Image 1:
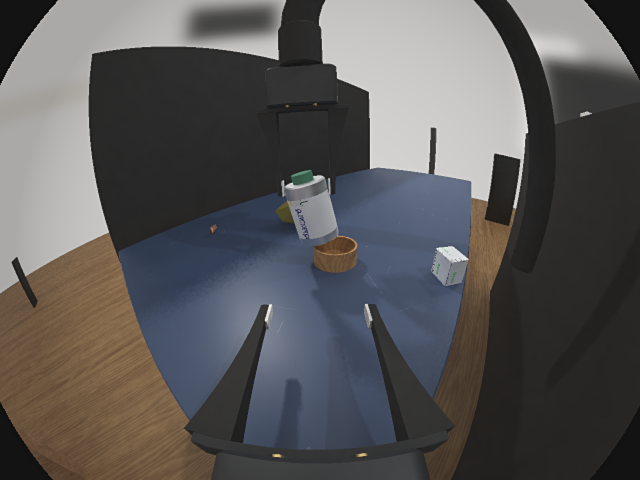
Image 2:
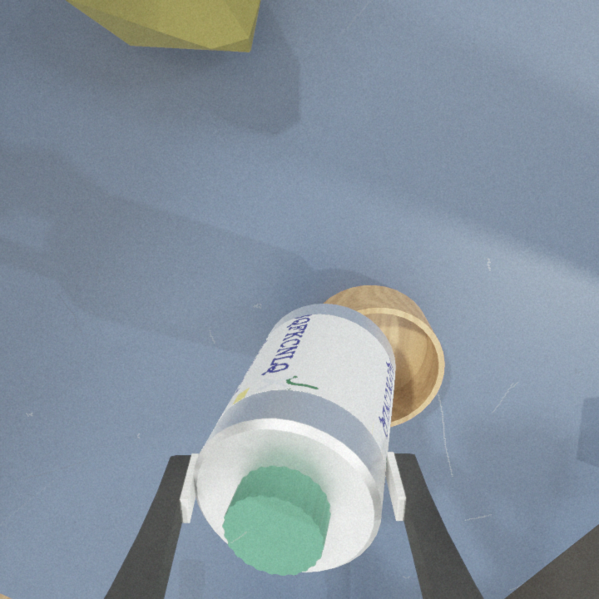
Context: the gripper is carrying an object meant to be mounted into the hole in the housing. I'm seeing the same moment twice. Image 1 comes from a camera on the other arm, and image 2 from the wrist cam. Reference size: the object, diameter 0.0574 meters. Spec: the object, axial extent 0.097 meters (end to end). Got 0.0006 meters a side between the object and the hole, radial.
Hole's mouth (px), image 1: (335, 244)
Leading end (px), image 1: (319, 237)
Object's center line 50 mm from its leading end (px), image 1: (310, 205)
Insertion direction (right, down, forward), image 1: [0.03, 0.90, 0.43]
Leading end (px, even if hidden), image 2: (329, 362)
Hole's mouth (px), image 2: (374, 371)
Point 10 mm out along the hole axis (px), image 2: (378, 383)
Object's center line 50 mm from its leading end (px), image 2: (306, 432)
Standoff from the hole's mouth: 8.3 mm
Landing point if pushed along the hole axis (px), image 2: (327, 353)
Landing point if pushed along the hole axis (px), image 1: (320, 242)
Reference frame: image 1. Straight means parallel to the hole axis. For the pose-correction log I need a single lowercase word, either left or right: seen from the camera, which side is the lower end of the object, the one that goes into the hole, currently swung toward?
right
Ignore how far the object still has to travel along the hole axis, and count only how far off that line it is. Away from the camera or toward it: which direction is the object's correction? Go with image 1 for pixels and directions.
Toward the camera.
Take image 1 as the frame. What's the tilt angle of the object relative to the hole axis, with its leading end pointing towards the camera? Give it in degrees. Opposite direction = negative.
-1
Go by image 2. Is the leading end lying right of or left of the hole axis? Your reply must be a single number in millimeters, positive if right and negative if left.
-19.0
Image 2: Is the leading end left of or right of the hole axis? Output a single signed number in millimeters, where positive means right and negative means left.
-19.0
